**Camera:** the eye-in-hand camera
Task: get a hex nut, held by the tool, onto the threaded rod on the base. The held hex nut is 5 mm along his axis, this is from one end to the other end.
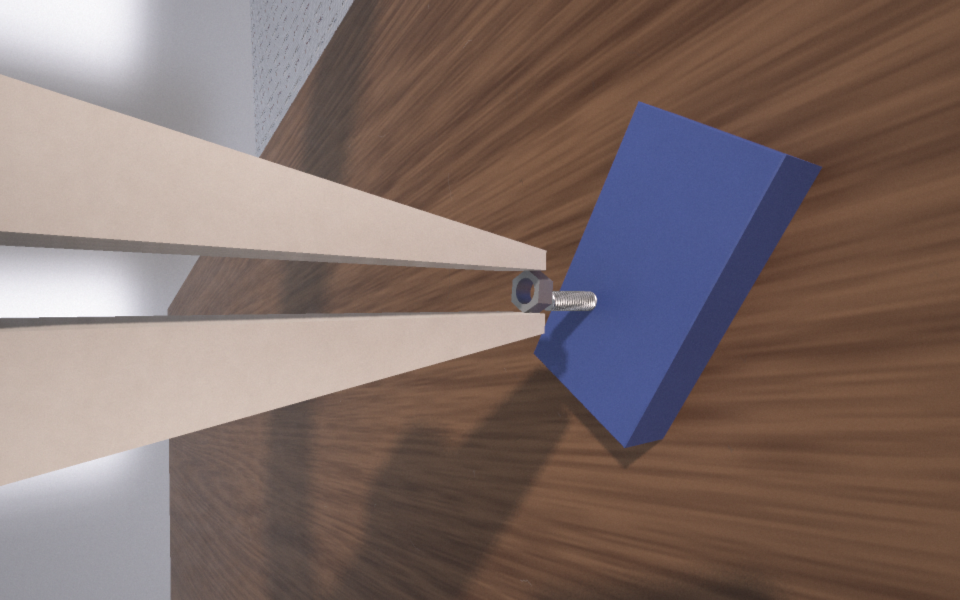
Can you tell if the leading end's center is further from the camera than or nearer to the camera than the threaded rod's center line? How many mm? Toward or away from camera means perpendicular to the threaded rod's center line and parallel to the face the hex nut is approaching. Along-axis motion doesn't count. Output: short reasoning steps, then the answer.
Leading end at [539, 292], threaded rod at [547, 300]
Gap along the axis ≈ 12.8 mm
Pushed straight on, it lands at [575, 293]
Its miss has a component of 27.9 px nearer to the camera
Scale that way ≈ 2.53 px/mm
Offset = 27.9 / 2.53 = 11.0 mm
So: nearer, 11.0 mm
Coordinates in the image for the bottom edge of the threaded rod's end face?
[547, 311]
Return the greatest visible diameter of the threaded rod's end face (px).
20 px
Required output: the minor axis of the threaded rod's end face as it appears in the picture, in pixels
14 px
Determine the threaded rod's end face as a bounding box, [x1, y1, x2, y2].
[540, 290, 554, 311]
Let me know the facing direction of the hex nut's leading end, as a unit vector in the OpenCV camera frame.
[0.77, 0.07, 0.63]
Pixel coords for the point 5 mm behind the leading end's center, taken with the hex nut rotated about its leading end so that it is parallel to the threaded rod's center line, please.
[524, 292]
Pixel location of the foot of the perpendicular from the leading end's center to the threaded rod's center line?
[512, 300]
